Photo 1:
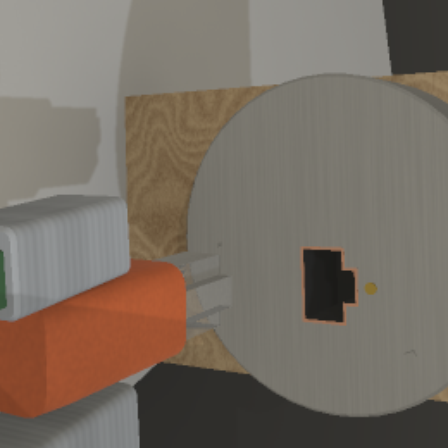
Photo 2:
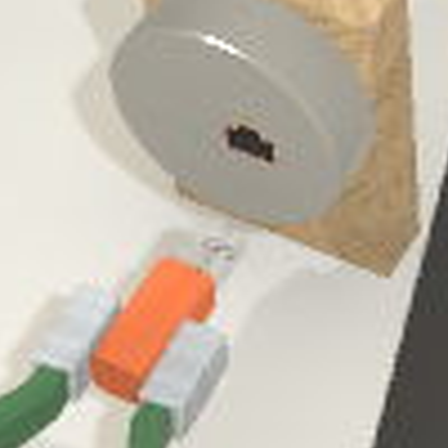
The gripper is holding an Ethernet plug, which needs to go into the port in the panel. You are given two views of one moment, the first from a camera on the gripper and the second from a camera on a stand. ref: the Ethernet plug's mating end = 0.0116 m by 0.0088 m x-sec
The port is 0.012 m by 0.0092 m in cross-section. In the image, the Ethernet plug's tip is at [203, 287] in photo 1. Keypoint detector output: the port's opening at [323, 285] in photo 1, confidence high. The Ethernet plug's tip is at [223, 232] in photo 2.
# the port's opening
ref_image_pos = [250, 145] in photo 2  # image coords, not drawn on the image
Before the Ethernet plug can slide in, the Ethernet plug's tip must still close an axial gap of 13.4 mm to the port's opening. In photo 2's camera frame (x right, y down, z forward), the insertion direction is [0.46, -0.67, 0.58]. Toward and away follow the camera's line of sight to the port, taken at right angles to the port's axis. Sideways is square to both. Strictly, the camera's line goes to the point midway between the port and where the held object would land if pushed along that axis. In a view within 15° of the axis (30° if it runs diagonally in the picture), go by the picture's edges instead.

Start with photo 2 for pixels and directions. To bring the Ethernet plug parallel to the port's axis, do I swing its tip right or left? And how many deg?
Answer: 1.1 deg right
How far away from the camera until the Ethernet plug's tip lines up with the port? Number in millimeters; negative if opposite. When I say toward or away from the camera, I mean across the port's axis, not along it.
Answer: -14.3
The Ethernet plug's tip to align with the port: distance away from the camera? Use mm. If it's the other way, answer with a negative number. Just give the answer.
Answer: -14.3
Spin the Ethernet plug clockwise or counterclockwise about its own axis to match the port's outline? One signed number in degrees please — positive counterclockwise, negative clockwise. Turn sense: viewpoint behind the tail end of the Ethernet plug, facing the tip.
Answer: 1.8
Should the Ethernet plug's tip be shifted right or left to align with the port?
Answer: left
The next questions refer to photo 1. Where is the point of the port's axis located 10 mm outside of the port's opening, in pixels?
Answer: [298, 295]
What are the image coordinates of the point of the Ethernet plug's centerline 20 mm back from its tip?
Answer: [131, 312]
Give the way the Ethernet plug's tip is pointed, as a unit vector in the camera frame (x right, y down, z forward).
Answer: [0.52, 0.00, 0.85]
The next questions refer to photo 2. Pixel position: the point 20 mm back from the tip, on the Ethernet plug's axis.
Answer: [177, 297]
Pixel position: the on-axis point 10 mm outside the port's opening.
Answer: [226, 176]
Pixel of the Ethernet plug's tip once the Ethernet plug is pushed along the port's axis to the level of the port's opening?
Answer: [253, 190]
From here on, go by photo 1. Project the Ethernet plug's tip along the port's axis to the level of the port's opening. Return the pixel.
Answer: [242, 275]
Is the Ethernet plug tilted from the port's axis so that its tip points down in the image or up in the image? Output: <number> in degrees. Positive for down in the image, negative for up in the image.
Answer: -1.2
